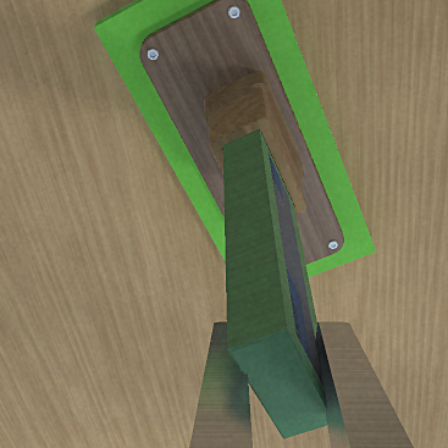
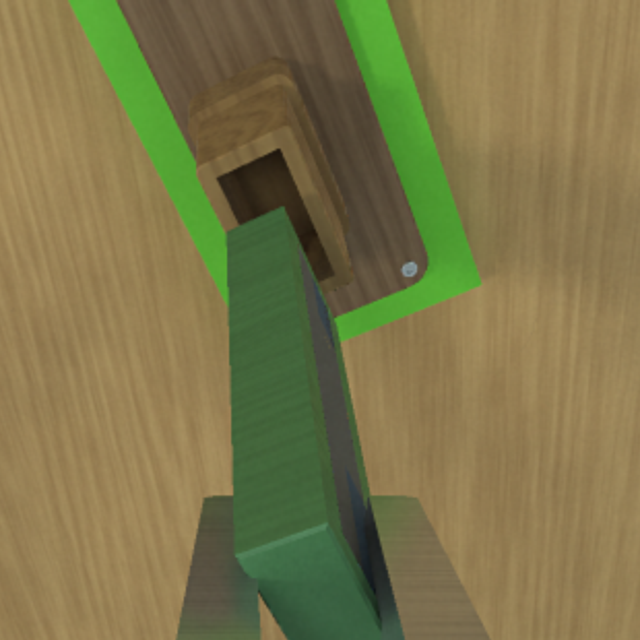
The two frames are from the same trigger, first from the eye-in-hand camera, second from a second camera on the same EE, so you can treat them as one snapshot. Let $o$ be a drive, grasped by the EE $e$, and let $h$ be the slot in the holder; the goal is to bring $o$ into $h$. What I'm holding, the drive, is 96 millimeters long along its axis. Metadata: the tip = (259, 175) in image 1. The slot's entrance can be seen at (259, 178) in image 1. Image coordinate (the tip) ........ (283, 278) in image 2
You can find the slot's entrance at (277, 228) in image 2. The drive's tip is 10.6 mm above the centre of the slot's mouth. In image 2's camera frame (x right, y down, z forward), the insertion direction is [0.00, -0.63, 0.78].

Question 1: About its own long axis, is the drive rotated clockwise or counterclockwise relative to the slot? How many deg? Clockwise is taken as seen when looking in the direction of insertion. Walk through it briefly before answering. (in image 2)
Across its tip, its midline runs from (257, 289) to (308, 267)
Matched to the slot, that would run from (257, 289) to (308, 267)
So it's rolled about 0°
Answer: 0°
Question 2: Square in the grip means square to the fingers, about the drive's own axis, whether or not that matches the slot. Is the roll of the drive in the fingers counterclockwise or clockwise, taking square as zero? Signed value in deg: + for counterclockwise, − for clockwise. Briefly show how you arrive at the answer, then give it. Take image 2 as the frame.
Across its tip, its midline runs from (257, 289) to (308, 267)
Square in the fingers, that would run from (255, 278) to (310, 278)
So it's rolled about 26° counterclockwise
Answer: 26
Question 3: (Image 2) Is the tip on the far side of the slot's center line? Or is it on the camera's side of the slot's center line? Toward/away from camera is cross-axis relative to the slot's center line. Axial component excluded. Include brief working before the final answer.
Image 2: tip at (283, 278), slot at (277, 228)
Image 1: tip at (259, 175), slot at (259, 178)
Let g be the gap along the axis, d the offset away from image 2's camera, and s the offset to the right in image 2
s ≈ -0.2 mm
In image 2 it looks 10.0 mm out along the axis: 0.41 g + 0.91 d = 10.0
In image 1 it looks -0.9 mm out along the axis: 0.44 g - 0.9 d + 0.01 s = -0.9
Solving: g = 10.6 mm, d = 6.2 mm
Answer: Far side
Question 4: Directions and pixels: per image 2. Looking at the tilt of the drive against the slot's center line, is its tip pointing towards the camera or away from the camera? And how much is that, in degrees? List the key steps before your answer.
Tip at (283, 278)
50 mm back along its center line: (299, 416)
If it were straight, that would be at (300, 417)
The difference has a component of 0.6 px towards the camera
At about 5.03 px/mm, that's 0.6 / 5.03 = 0.1 mm
Its back end leans asin(0.1 / 50) = 0° that way
Answer: 0°
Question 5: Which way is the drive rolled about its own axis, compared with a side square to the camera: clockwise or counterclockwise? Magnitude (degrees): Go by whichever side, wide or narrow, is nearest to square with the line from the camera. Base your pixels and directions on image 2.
17° counterclockwise
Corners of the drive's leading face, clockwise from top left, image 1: (225, 145), (258, 130), (291, 203), (260, 216)
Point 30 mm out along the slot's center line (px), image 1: (264, 223)
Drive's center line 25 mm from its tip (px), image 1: (264, 214)
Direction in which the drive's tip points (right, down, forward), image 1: [0.00, -0.63, 0.78]
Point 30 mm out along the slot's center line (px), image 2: (286, 295)
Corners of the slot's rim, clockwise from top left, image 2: (216, 177), (280, 147), (335, 275), (275, 300)
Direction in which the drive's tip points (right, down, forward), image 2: [0.00, -0.63, 0.78]
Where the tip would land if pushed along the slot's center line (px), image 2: (280, 255)
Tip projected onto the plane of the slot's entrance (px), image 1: (257, 161)
